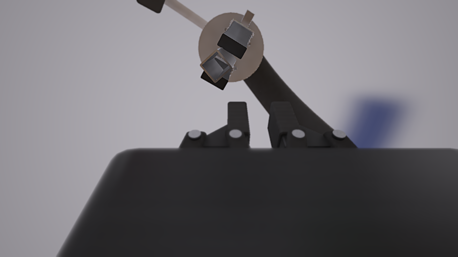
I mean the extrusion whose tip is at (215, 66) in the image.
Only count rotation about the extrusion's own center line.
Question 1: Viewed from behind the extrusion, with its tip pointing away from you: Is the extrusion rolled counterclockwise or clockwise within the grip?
counterclockwise

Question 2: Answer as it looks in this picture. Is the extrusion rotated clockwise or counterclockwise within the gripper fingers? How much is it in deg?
20 deg clockwise

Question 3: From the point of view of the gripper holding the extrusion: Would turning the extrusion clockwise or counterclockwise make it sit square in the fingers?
clockwise

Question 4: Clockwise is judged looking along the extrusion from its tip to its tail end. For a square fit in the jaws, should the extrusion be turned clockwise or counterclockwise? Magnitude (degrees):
20 deg counterclockwise
